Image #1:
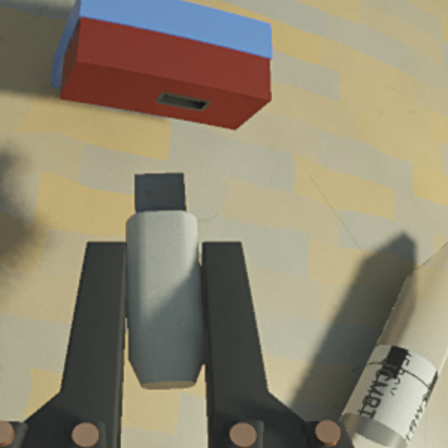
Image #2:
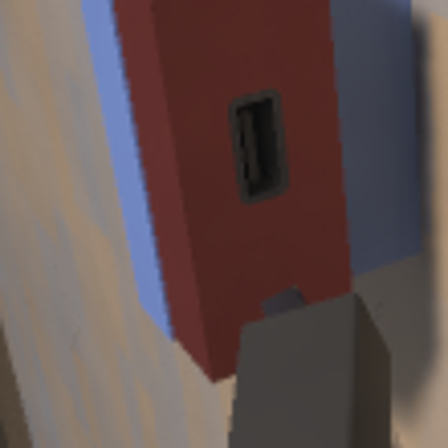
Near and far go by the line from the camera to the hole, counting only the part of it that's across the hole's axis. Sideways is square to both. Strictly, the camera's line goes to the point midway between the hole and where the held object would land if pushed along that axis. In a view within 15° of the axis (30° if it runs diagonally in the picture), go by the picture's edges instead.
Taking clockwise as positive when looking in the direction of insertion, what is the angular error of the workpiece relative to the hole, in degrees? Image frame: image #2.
-19.8°
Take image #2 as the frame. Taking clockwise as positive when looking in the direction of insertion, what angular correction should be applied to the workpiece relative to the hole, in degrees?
19.8°
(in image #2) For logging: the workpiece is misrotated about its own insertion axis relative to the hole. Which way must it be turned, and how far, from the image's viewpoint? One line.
clockwise 19.8 degrees
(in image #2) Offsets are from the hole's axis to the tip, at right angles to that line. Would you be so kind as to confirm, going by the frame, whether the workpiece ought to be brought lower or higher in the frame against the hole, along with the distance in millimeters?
Higher, 12.5 mm
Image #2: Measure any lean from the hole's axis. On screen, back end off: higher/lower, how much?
Lower, 12.3°
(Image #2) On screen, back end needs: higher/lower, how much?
Higher, 12.3°
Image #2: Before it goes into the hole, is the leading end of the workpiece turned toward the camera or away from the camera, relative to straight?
away
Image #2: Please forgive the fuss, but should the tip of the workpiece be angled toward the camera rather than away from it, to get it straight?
Yes
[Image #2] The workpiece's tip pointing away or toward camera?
away
